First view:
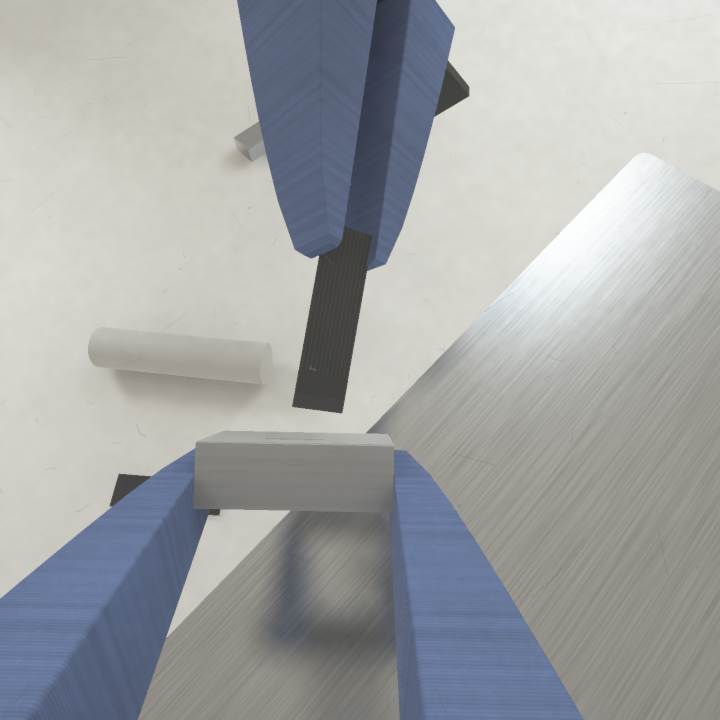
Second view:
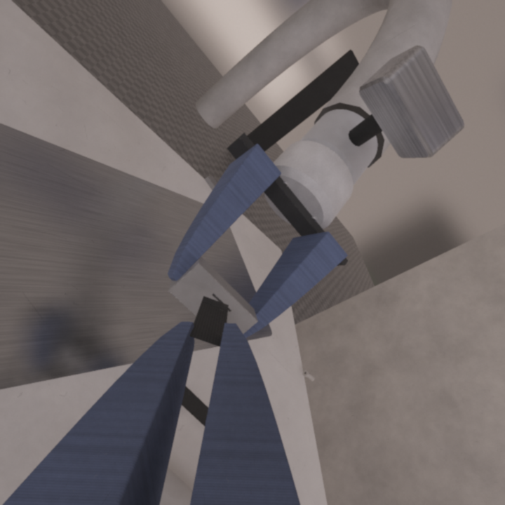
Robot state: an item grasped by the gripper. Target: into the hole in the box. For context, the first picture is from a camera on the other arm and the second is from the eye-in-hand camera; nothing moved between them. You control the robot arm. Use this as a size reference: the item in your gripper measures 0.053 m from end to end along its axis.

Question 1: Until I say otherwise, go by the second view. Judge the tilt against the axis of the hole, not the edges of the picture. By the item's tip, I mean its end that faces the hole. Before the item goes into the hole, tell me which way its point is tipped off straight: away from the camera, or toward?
Away

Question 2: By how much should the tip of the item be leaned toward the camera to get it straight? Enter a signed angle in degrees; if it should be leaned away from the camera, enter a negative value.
7°

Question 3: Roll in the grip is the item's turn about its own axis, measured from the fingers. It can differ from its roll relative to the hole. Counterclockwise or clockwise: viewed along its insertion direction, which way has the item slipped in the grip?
It has slipped clockwise in the grip.

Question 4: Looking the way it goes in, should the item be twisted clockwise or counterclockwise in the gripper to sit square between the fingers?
It should be twisted counterclockwise in the gripper.

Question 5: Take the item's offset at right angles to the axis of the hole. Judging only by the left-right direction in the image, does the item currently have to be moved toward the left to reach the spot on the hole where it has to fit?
No

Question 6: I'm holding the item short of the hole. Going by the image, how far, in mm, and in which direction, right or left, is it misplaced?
3 mm, left

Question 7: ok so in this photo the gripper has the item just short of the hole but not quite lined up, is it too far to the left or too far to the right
too far to the left

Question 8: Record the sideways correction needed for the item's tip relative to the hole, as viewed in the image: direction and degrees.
Left, 5°

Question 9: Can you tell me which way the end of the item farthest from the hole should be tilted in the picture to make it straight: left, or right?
Right

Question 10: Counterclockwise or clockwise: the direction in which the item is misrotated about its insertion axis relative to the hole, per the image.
counterclockwise

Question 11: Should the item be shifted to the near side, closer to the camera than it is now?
No

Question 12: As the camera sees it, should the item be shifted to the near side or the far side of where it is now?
the far side

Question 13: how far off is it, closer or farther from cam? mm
closer, 6 mm
